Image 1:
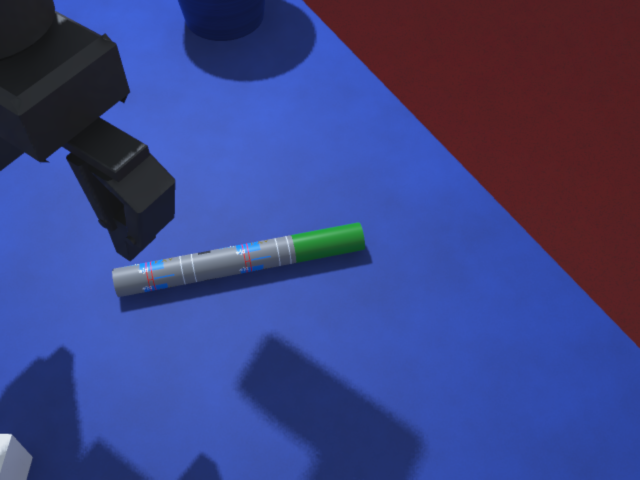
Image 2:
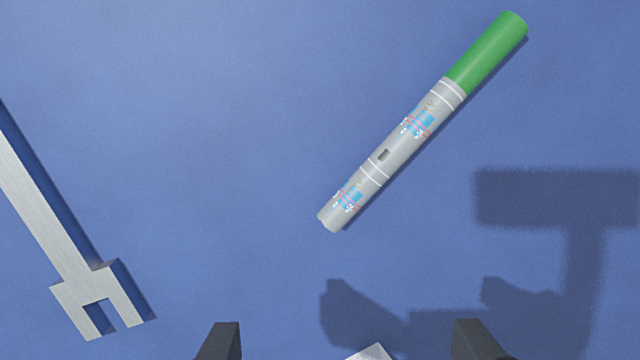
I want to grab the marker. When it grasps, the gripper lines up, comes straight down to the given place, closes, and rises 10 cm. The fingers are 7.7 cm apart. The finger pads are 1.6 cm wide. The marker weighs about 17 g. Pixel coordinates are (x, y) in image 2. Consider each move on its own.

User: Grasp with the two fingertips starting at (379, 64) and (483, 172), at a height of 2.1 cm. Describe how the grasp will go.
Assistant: The fingers miss it, and close on air.

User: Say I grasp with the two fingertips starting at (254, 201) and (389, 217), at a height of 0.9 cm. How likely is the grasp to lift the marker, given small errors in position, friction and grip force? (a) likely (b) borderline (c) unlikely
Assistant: b

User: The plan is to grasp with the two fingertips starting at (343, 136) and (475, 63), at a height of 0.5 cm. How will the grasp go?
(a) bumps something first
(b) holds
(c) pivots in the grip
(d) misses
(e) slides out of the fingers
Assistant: a
